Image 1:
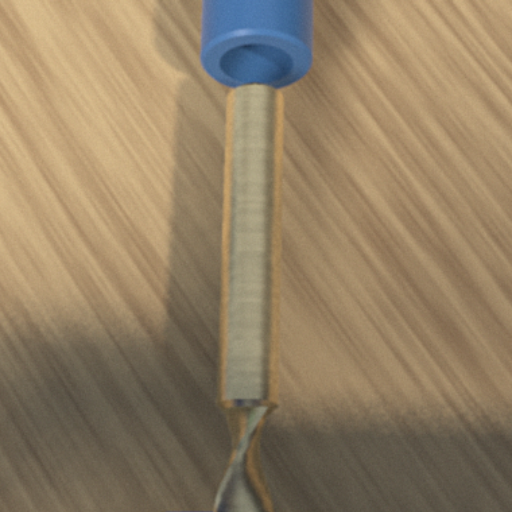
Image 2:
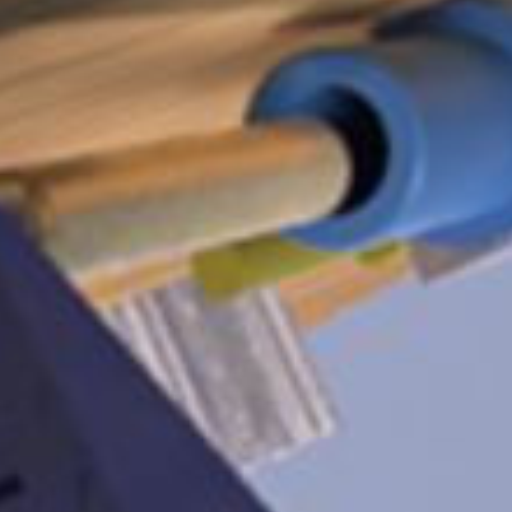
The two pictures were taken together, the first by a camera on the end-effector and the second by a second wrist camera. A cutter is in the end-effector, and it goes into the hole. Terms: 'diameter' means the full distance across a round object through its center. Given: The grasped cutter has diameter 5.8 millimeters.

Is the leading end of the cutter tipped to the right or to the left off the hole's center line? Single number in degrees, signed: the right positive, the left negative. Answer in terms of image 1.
0
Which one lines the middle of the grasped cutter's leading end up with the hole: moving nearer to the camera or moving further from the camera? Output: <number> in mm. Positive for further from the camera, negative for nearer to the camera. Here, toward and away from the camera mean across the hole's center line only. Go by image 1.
1
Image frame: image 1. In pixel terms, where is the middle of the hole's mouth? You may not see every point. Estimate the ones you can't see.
[256, 64]
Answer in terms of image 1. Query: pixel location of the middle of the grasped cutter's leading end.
[255, 94]
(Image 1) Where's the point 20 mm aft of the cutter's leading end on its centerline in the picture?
[250, 279]
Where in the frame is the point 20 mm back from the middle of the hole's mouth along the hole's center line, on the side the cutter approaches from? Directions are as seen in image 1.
[252, 245]
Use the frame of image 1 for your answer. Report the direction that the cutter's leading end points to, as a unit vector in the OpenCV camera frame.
[0.03, -0.97, 0.26]
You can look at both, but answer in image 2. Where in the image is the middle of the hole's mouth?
[328, 150]
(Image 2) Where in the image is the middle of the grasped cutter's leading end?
[304, 167]
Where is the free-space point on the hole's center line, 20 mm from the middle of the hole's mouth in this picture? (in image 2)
[163, 182]
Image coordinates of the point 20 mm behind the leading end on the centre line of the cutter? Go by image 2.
[135, 204]
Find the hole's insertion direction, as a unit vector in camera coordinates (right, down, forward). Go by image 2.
[0.50, -0.14, 0.86]
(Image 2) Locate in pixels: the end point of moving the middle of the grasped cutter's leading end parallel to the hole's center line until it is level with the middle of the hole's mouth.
[333, 161]
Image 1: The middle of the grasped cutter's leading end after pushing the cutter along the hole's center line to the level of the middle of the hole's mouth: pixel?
[256, 60]
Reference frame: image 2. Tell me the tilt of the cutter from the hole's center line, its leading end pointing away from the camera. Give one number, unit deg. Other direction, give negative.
0
